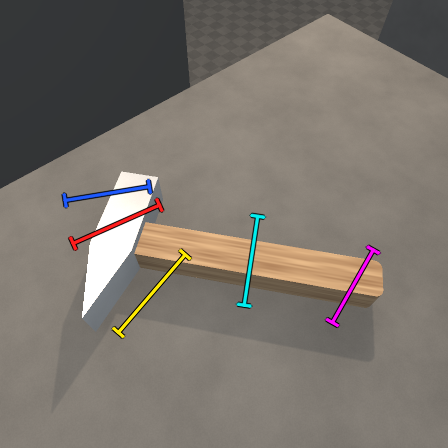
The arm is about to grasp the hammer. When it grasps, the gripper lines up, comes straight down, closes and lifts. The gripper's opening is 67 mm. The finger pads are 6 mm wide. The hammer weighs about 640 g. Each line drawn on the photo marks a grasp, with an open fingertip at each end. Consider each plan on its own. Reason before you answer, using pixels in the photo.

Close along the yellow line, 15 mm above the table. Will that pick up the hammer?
Open fingertips: (118, 332) and (185, 254)
Way in: a finger hits the hammer at (188, 250).
Answer: No.

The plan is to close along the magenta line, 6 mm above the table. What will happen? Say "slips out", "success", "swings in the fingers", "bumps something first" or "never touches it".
Open fingertips: (332, 322) and (373, 249)
Way in: clear.
The fingers overlap it by 16 mm from their tips.
Width at the pads: 31 mm
Once gripped, the pads press on it about 20° from head-on.
Weight: about 640 g
Center of mass: (135, 237), 159 mm horizontally from the middle of where it's gripped
That's more twist than the pads can resist.
Answer: swings in the fingers
